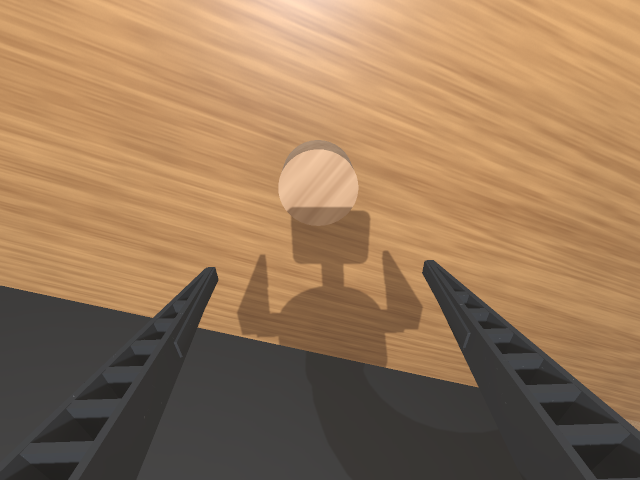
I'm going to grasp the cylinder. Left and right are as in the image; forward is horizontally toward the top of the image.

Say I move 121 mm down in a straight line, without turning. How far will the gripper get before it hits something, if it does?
About 111 mm
